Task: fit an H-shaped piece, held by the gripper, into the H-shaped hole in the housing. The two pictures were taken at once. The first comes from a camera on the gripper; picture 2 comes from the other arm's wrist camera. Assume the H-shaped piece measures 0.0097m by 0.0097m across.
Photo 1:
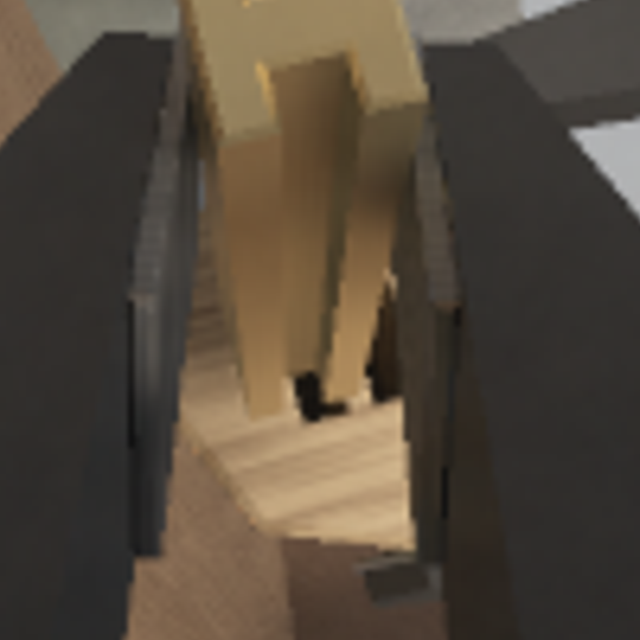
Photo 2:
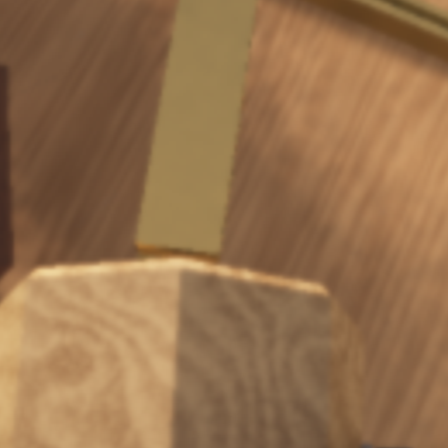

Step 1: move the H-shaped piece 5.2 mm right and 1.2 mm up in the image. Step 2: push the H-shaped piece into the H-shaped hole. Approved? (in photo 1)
Not yet. Tilt the H-shaped piece's rear end 5.2° down in the image, pivoting on its leading end. Then make that move, and push it straight in.
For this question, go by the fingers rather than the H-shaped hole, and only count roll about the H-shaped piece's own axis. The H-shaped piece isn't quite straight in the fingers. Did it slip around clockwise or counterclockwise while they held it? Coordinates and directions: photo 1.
It slipped around counterclockwise, 15.2 degrees.
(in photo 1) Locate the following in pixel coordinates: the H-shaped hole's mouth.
x=345, y=351
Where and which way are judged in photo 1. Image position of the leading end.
x=290, y=355
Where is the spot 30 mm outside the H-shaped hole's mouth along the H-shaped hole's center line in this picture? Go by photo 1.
x=365, y=314
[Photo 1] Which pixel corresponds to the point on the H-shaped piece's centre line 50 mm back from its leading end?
x=293, y=211
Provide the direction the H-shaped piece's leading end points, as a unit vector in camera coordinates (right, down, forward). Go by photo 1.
[-0.05, 0.42, 0.91]
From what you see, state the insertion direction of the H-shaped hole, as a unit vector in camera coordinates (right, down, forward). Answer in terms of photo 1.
[-0.07, 0.34, 0.94]
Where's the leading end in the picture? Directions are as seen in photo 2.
x=177, y=264
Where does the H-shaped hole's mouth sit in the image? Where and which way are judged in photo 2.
x=171, y=320
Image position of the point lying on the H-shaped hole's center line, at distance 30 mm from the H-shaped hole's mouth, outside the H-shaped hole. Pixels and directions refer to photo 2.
x=186, y=82
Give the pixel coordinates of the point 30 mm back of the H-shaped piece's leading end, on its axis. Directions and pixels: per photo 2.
x=212, y=47
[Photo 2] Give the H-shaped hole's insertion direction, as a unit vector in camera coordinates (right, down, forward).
[-0.05, 0.97, -0.24]
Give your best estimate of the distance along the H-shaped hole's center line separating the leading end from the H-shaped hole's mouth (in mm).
8.3 mm
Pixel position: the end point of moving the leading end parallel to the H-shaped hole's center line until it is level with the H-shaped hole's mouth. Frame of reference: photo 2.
x=173, y=332
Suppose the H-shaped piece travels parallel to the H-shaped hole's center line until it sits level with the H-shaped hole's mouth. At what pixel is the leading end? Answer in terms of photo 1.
x=288, y=363
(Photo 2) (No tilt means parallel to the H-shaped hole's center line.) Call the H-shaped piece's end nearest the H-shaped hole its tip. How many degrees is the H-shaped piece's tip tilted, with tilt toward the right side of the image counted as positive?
-5.3°
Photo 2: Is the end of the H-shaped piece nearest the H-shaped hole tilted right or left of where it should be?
left
